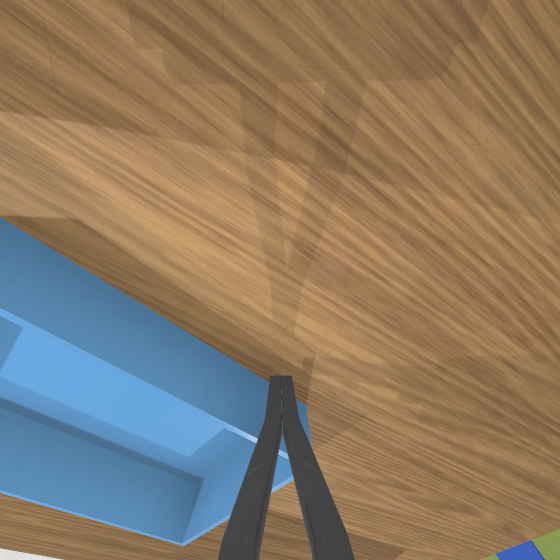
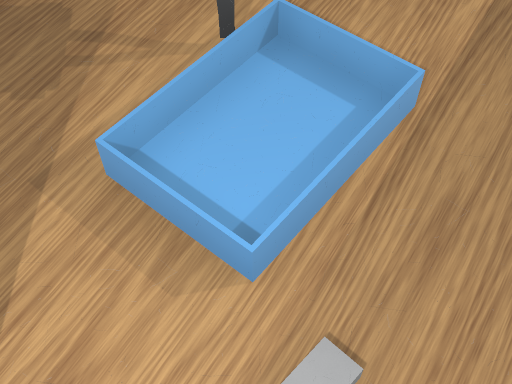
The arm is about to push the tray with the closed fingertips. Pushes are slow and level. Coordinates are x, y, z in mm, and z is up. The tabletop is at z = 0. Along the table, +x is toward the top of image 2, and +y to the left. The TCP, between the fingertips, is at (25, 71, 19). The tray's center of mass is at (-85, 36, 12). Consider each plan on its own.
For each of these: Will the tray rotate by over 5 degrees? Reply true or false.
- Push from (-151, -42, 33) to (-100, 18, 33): false
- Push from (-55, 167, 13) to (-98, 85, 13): true
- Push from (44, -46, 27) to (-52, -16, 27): true
